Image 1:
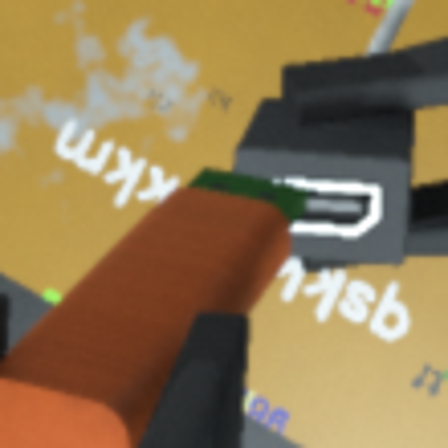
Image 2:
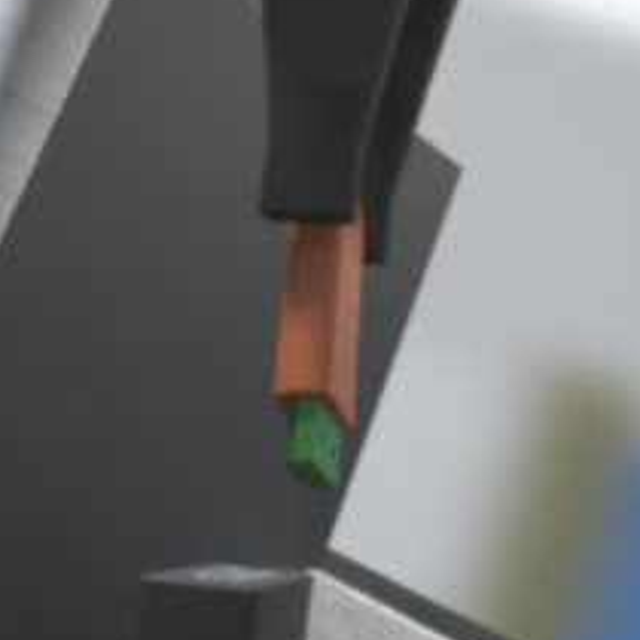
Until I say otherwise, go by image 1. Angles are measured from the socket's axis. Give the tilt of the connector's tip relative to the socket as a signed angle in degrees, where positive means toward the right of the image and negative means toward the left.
+11.1°
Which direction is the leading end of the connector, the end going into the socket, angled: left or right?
right
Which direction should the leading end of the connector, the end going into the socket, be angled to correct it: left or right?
left
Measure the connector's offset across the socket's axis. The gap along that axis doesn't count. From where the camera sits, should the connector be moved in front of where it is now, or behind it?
behind
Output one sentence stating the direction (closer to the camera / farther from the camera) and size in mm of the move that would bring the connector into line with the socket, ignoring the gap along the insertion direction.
Move it 4.1 mm farther from the camera.
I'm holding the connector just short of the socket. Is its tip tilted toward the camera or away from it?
Toward the camera.
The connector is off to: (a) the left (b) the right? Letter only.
a
